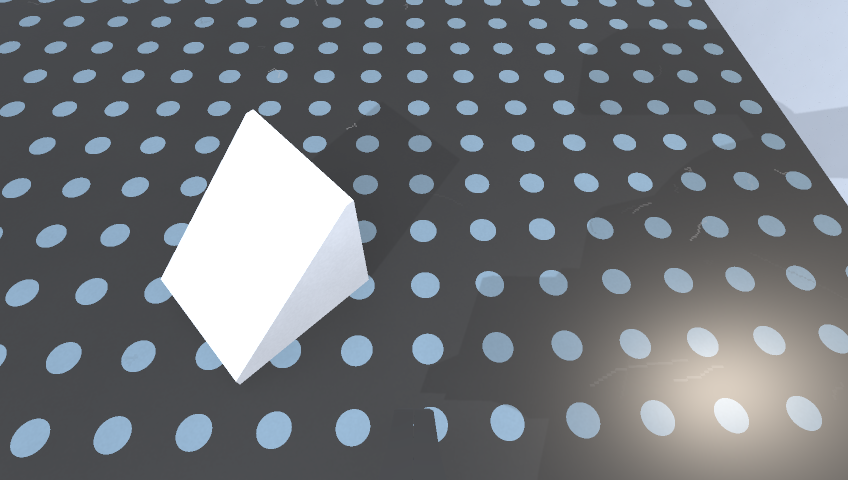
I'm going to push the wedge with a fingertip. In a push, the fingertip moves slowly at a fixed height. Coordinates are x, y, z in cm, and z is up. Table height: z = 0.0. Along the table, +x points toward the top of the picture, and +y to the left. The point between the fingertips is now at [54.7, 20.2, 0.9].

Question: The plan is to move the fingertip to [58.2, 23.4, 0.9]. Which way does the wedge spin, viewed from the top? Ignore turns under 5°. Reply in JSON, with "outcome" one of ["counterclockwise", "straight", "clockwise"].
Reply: {"outcome": "straight"}
